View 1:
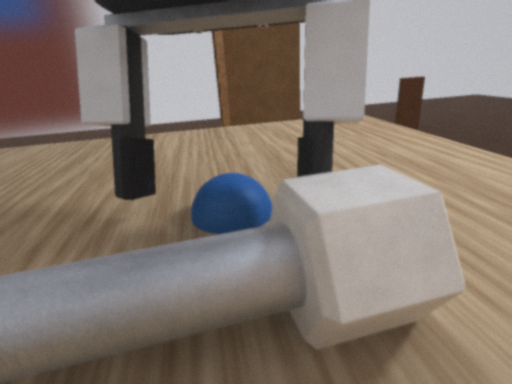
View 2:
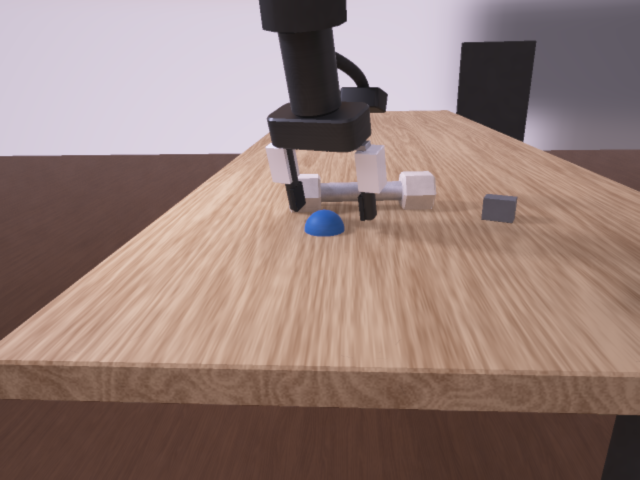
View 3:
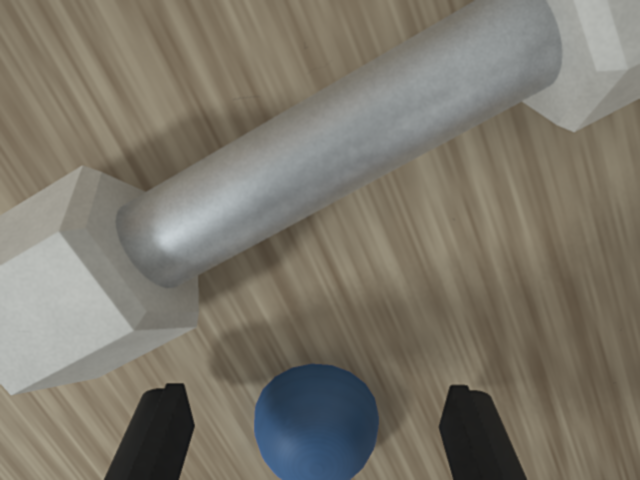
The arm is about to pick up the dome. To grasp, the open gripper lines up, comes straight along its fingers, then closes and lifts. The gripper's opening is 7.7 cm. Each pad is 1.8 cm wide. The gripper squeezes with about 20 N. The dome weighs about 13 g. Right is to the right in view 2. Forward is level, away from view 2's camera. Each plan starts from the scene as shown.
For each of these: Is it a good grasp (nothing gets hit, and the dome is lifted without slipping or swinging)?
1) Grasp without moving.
No.
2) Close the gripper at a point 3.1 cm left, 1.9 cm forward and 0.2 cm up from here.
No.
